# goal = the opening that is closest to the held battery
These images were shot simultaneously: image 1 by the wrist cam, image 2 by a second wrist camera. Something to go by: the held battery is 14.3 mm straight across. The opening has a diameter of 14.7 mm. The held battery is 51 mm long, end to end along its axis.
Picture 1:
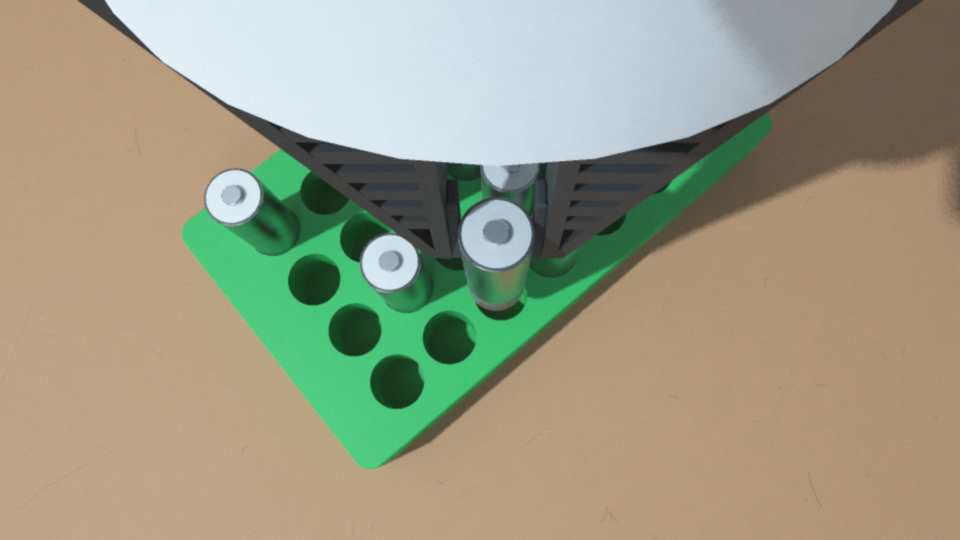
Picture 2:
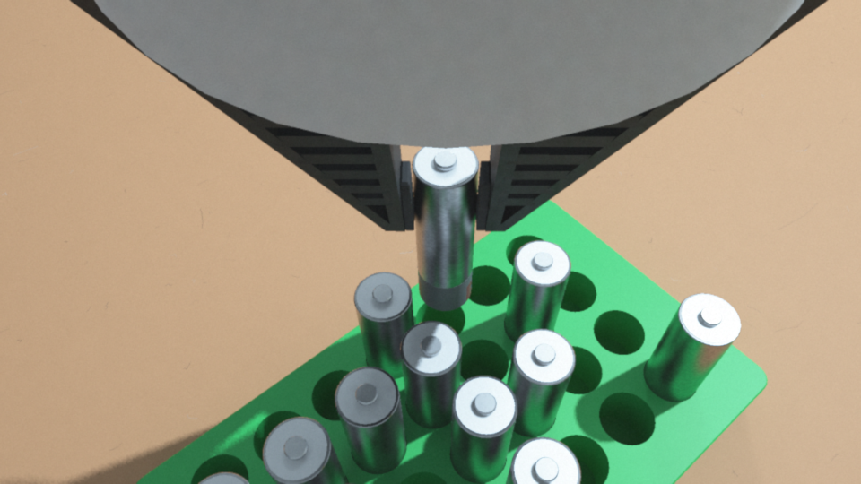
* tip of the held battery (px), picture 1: (496, 282)
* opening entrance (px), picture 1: (500, 294)
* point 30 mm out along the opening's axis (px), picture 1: (501, 272)
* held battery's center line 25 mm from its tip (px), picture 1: (496, 262)
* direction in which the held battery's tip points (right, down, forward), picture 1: [0.02, 0.20, 0.98]
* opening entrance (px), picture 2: (440, 319)
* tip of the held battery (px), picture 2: (444, 289)
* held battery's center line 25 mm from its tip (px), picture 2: (445, 234)
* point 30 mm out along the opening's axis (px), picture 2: (440, 261)
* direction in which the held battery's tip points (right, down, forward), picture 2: [0.02, 0.59, 0.80]
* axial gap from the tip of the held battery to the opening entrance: 16.8 mm
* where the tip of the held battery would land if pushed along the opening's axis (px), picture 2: (444, 319)
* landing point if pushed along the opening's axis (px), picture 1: (496, 293)
